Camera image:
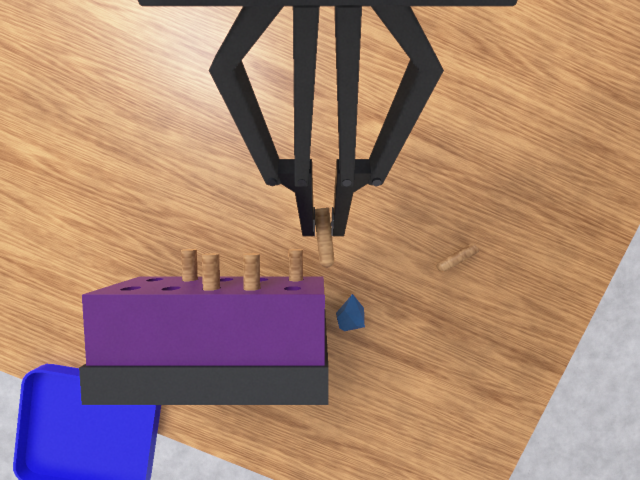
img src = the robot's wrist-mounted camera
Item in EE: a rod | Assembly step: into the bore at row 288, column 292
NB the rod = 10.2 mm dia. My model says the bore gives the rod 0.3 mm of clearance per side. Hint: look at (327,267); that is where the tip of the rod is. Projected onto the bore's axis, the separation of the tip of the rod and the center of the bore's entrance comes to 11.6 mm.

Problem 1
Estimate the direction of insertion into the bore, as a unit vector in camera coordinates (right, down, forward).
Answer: [0.00, 1.00, 0.07]
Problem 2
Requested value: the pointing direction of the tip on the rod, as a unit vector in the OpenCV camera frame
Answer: [0.10, 0.99, 0.07]
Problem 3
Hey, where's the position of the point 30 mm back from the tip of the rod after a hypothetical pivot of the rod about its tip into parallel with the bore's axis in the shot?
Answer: (327,222)
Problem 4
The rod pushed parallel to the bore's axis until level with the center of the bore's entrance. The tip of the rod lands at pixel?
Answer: (327,284)
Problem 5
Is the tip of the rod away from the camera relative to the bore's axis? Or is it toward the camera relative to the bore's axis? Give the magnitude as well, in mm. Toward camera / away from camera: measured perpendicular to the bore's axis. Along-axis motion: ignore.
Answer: Unclear from this view: probably between 8.0 mm away and 19.0 mm away. A closer look or another angle would help.
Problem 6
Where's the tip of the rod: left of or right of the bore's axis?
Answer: Right
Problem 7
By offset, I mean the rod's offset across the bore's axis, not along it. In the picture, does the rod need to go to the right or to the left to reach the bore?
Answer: It needs to go to the left.
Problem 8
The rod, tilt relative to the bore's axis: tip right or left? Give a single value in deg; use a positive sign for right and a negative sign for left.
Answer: 6
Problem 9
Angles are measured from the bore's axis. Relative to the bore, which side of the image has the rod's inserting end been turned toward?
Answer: Right
